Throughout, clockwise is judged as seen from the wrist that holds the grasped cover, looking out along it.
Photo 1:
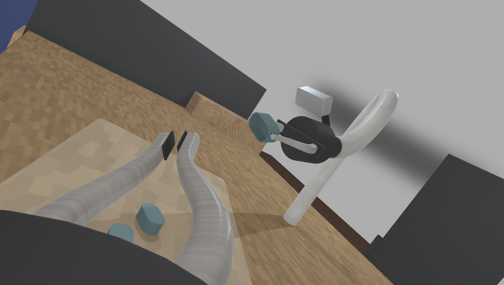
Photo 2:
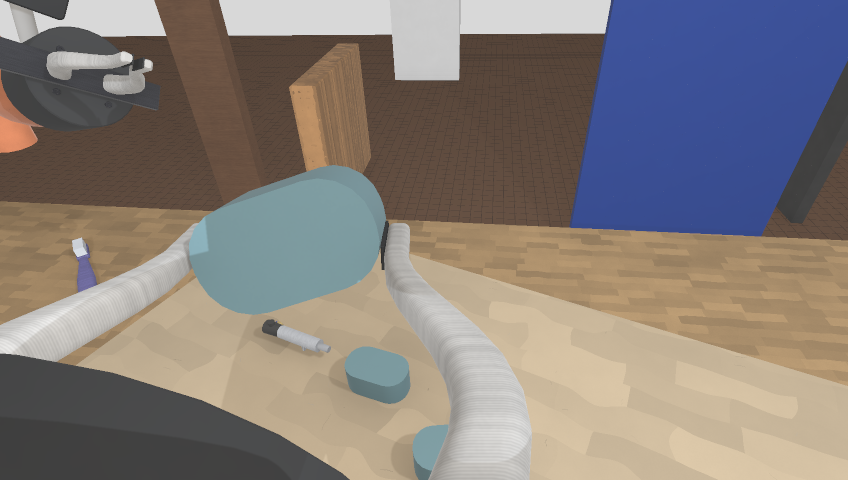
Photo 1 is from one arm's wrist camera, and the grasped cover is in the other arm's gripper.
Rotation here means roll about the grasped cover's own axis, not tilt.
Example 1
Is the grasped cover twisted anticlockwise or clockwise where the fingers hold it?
anticlockwise

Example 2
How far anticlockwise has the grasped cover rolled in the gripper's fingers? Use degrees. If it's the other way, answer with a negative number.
18
